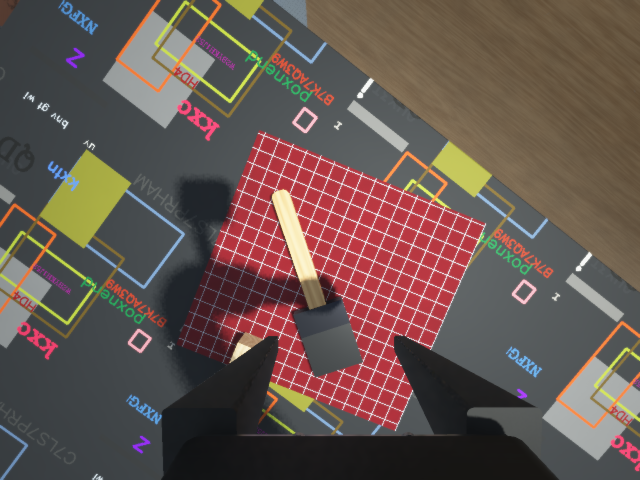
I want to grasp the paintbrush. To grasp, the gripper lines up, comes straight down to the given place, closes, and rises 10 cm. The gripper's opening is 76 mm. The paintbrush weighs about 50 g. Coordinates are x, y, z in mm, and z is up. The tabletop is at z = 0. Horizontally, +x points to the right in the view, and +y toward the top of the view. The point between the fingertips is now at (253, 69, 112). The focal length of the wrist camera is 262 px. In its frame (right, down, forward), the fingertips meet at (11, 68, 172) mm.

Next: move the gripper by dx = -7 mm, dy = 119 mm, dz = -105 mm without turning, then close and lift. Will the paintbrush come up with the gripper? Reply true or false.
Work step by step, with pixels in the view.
Open fingertips: (287, 185) and (360, 185)
Their height above the table: 7 mm
Way in: a finger hits the paintbrush at (283, 189).
Answer: false
